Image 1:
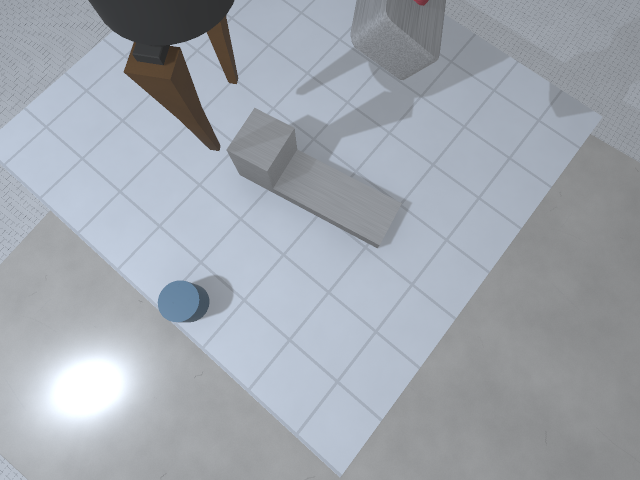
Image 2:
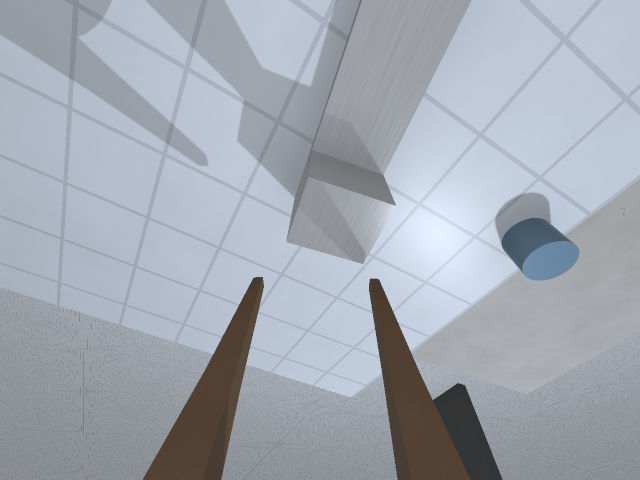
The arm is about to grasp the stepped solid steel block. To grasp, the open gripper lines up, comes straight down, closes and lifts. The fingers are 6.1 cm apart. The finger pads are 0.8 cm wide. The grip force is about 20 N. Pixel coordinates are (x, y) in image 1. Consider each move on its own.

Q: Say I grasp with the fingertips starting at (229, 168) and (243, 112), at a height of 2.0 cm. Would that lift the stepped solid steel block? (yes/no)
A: no

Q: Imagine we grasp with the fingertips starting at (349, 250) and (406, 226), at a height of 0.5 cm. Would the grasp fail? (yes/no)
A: yes
